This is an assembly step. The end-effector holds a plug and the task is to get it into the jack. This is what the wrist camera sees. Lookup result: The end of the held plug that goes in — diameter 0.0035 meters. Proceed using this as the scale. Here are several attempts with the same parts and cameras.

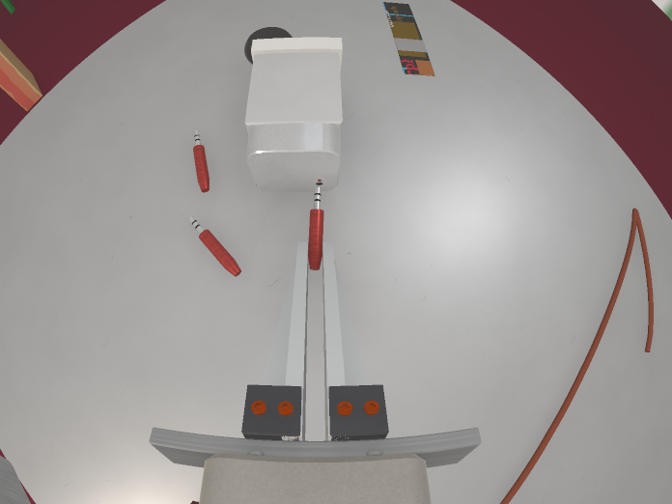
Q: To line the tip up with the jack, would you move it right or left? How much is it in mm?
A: right, 0.7 mm

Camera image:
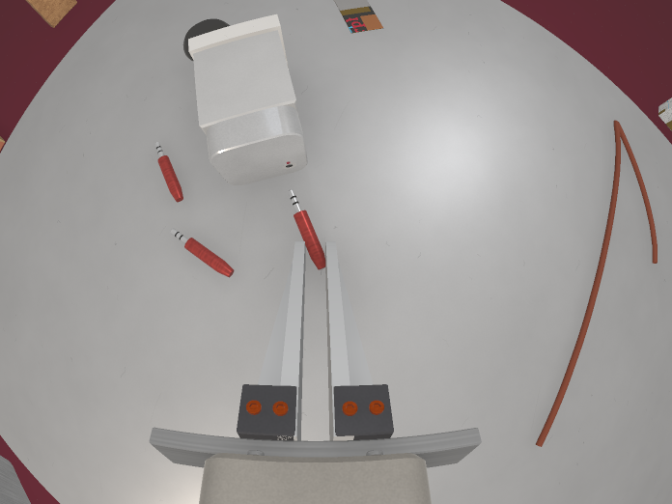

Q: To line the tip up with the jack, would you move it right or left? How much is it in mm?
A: right, 2.4 mm

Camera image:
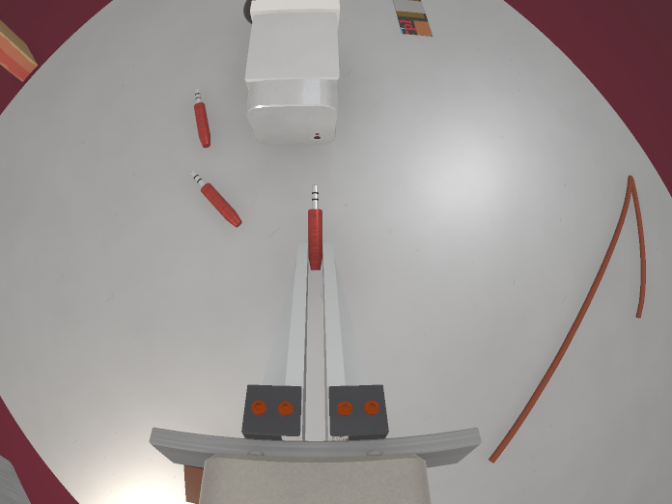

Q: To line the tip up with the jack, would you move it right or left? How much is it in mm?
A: right, 1.2 mm

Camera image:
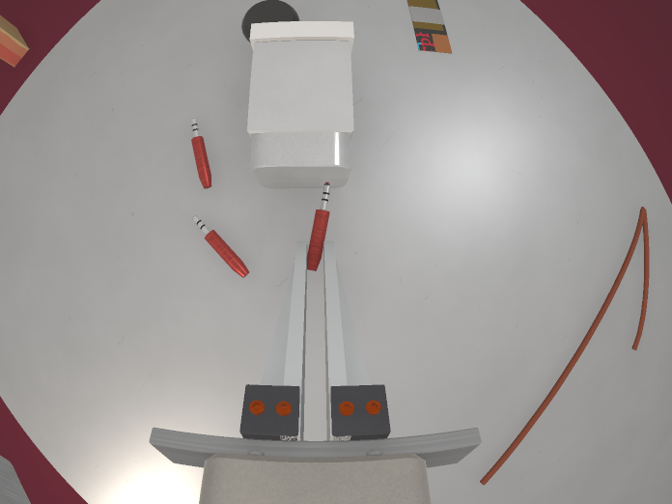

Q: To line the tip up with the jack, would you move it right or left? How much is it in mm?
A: left, 0.5 mm

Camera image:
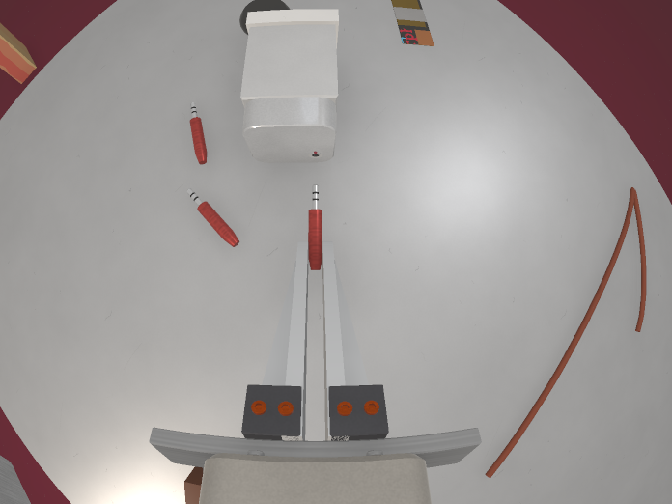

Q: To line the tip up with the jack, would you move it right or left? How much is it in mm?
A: 0.0 mm

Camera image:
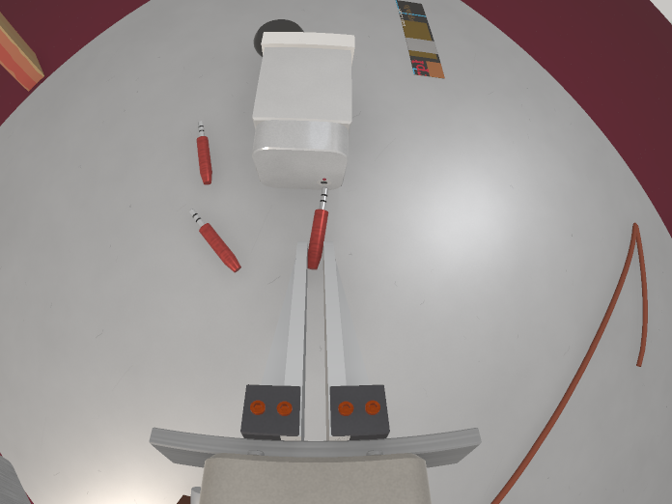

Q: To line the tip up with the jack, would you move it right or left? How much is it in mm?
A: left, 0.9 mm

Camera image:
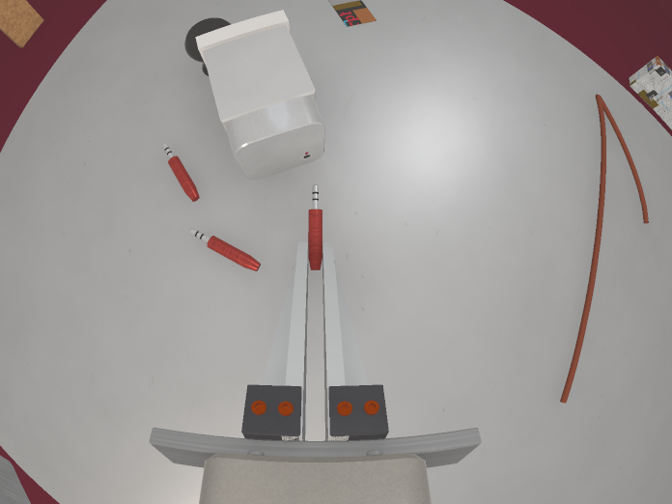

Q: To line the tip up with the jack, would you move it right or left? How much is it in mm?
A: right, 1.1 mm
